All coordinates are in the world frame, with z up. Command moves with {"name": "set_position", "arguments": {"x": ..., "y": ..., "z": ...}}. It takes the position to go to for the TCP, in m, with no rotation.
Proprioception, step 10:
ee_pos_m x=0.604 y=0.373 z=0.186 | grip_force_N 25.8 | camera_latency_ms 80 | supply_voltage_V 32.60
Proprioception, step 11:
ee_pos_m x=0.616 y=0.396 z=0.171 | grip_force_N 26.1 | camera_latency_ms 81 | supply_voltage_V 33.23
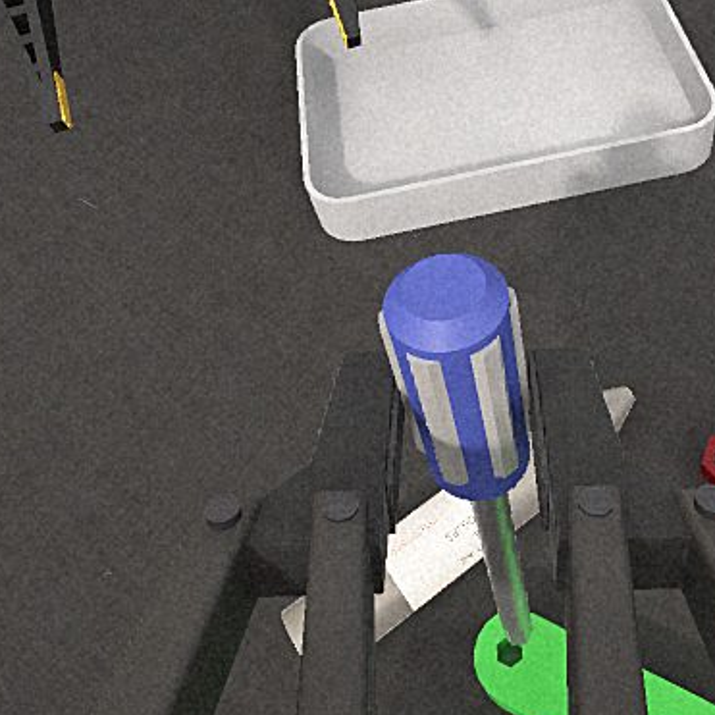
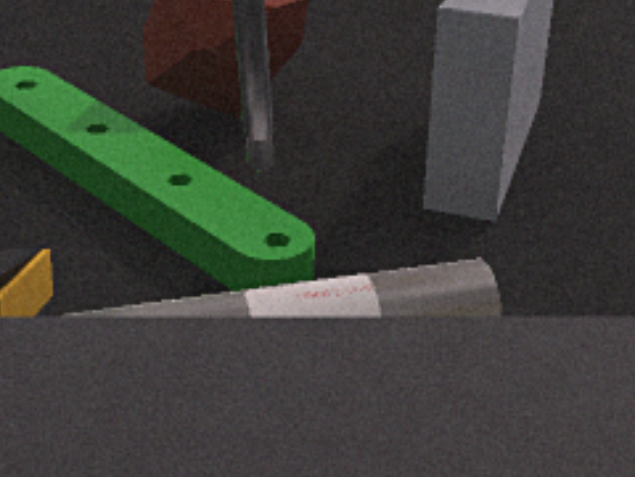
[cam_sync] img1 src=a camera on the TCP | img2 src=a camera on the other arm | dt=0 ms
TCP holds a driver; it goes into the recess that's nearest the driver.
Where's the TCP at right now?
x=0.616 y=0.396 z=0.171
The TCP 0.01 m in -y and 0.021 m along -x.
{"name": "set_position", "arguments": {"x": 0.595, "y": 0.386, "z": 0.171}}
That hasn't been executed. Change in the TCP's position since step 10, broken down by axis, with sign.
x=0.012 y=0.023 z=-0.015
